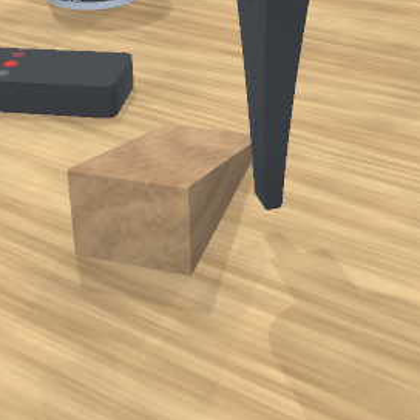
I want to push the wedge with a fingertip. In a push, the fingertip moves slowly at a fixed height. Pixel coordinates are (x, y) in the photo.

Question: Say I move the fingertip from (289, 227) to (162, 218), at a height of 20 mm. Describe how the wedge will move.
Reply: It slides, and turns clockwise by about 15° (seen from above).
